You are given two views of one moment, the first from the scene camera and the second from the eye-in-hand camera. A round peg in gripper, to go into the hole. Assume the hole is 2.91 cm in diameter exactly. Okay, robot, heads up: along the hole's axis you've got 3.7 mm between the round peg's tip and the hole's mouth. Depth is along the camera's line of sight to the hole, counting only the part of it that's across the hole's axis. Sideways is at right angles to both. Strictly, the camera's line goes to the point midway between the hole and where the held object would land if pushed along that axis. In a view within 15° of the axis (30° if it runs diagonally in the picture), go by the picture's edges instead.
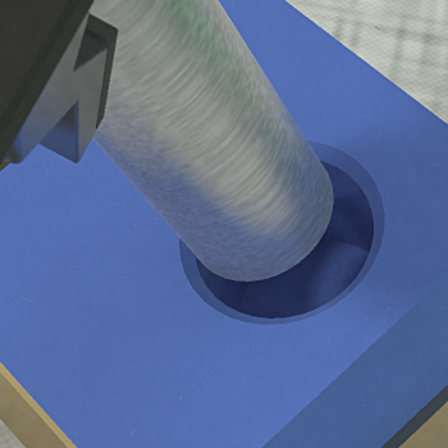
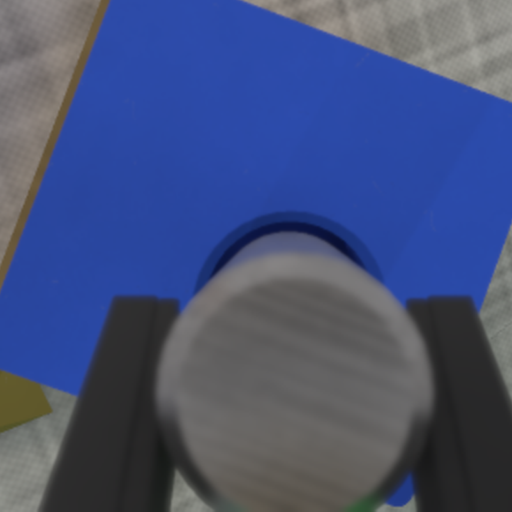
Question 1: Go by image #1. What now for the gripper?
Swing the round peg's back end 7° right and 3° to the near side, pivoting on its leading end. Then guide it straight in.
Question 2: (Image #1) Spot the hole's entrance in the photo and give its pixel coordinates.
(280, 229)
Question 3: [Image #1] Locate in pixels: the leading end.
(264, 217)
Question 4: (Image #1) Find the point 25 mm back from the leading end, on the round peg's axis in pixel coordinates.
(200, 132)
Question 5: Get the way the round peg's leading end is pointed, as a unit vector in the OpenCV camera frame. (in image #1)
[0.37, 0.38, 0.85]
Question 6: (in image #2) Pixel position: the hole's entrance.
(290, 309)
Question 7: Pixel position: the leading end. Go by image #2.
(288, 305)
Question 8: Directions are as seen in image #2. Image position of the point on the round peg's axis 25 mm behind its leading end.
(290, 323)
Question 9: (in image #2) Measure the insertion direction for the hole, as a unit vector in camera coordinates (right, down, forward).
[-0.06, 0.01, 1.00]
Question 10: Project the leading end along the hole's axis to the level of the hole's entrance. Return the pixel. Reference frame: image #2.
(287, 300)
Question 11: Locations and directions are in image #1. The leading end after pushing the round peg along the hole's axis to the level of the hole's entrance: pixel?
(269, 229)
